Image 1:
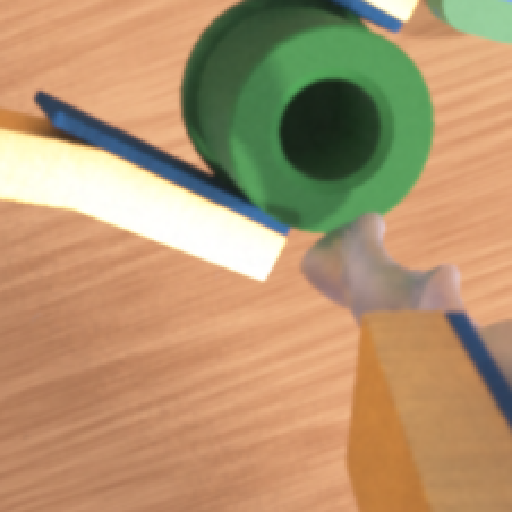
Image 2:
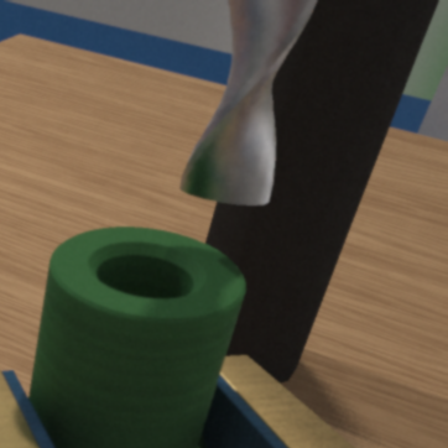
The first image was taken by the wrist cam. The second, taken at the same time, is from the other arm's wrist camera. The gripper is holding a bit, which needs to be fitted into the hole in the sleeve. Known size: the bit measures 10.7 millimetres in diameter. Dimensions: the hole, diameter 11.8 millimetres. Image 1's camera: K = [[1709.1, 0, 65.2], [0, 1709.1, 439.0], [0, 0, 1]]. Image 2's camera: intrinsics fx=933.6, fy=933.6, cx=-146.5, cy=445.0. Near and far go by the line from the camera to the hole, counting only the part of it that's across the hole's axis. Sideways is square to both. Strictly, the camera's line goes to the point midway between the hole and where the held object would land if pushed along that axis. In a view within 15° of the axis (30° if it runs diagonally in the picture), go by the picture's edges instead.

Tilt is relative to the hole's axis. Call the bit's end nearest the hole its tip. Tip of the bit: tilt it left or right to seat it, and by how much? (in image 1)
Right by 2°
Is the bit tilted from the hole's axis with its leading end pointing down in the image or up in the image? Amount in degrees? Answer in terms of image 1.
Down, 1 degree
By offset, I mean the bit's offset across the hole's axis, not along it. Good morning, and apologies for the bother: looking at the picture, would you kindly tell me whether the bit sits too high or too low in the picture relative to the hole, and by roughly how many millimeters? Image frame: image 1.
Too low, by 11.9 mm
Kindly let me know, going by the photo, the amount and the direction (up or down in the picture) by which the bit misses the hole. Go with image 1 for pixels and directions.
Down, 11.9 mm
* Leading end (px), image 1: x=342, y=247
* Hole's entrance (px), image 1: x=332, y=131
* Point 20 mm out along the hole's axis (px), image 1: x=373, y=161
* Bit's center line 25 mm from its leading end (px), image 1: x=404, y=298
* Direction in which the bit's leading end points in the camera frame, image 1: [-0.09, -0.30, 0.95]
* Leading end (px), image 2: x=223, y=194
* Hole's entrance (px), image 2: x=146, y=268
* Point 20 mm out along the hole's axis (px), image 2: x=183, y=107
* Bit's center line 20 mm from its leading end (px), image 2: x=263, y=24
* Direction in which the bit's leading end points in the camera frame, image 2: [0.03, 0.78, 0.63]
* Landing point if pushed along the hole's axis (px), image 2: x=210, y=243
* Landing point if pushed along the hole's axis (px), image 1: x=329, y=235
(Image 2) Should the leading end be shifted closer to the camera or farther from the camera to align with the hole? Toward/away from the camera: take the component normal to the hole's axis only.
Closer
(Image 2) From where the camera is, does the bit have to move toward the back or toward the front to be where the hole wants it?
front
